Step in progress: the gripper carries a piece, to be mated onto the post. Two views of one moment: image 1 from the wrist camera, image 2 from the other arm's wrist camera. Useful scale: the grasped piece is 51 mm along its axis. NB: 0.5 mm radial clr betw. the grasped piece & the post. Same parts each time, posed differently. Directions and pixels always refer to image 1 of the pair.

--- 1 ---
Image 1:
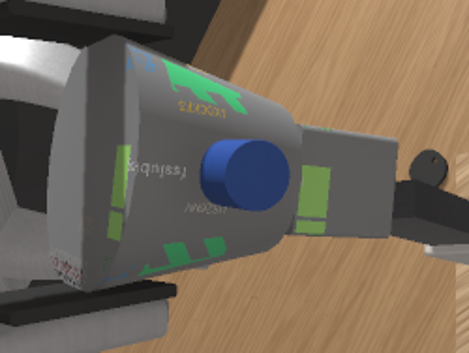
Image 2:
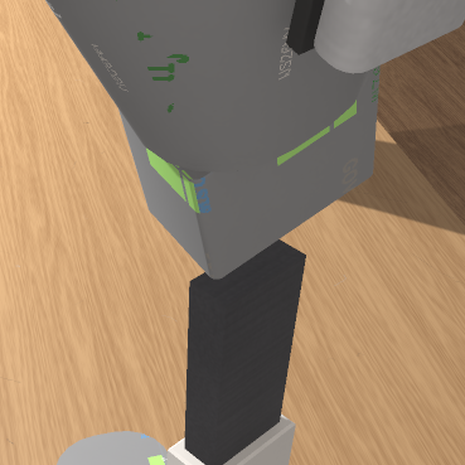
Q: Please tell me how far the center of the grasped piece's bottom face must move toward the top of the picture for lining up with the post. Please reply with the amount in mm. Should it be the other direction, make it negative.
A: -1.6
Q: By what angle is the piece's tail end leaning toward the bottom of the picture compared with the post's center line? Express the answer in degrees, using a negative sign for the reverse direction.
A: 11
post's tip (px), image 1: [377, 201]
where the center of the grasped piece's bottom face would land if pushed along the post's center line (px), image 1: [384, 196]

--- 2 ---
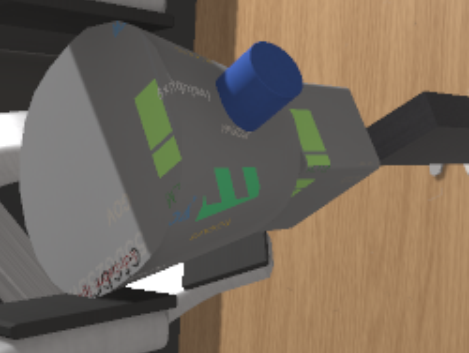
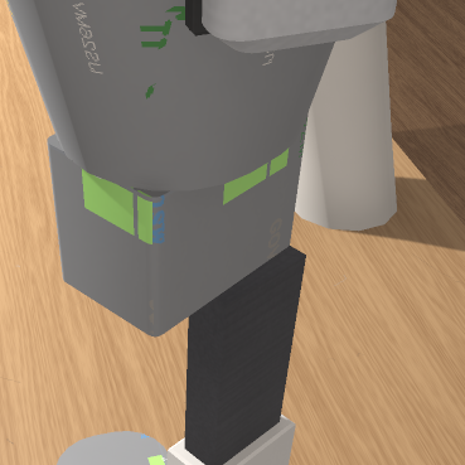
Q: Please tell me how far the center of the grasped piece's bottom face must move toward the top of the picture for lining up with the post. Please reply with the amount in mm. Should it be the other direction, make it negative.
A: 6.8
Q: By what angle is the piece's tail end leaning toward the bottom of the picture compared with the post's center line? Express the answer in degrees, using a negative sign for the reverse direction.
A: 0
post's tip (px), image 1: [397, 129]
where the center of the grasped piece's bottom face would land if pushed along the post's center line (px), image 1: [346, 159]

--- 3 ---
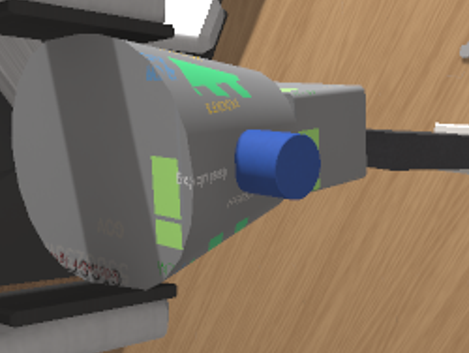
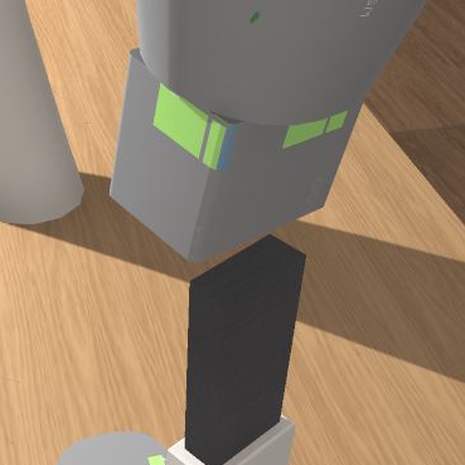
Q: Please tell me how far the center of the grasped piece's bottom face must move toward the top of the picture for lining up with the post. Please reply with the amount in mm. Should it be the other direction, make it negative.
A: -4.1
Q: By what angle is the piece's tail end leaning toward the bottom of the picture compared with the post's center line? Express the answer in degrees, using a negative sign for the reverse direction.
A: 8
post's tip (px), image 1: [361, 148]
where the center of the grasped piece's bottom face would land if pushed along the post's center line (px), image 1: [350, 129]

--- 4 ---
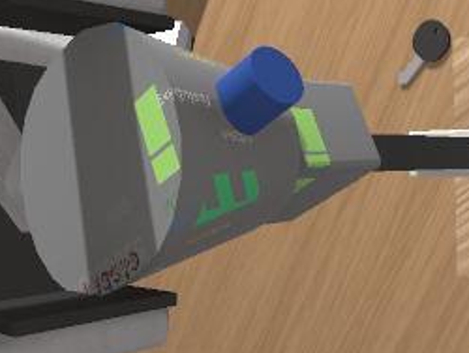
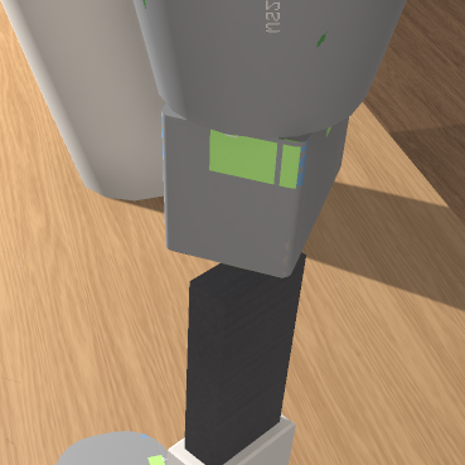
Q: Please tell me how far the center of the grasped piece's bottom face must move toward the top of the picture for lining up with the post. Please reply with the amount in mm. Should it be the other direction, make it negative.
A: 0.2
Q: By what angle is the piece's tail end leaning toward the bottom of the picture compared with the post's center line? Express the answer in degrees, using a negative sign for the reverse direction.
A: 1
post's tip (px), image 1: [352, 153]
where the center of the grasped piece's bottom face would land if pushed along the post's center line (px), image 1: [353, 154]
